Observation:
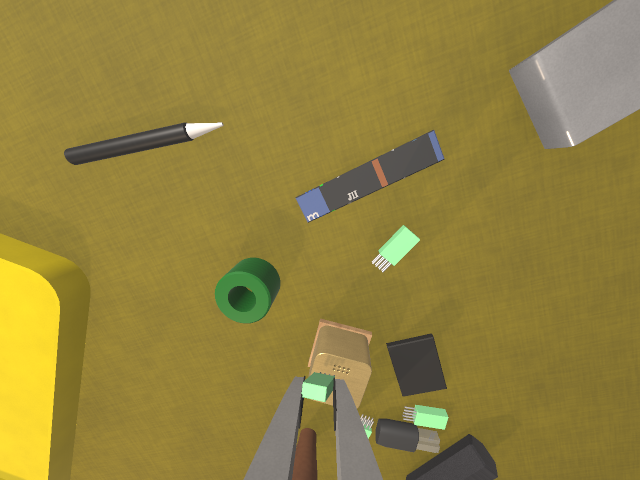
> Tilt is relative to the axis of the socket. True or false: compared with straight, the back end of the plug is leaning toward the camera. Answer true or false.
true
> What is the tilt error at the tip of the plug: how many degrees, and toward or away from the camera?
30° away from the camera
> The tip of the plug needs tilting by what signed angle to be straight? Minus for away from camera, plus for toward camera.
+30°
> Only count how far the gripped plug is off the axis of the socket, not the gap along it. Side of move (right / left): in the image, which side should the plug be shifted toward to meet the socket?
Right
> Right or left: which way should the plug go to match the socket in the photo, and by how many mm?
Right, 7.7 mm
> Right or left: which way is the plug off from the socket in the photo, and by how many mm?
Left, 7.7 mm
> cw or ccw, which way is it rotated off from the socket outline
ccw
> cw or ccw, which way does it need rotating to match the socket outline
cw
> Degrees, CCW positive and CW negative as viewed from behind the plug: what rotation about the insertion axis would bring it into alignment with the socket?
-11°
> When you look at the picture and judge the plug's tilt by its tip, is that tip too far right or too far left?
The tip is too far right.
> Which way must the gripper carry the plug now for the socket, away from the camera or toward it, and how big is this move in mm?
Toward the camera, 2.3 mm.
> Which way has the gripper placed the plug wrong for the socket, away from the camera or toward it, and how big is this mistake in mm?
Away from the camera, 2.3 mm.
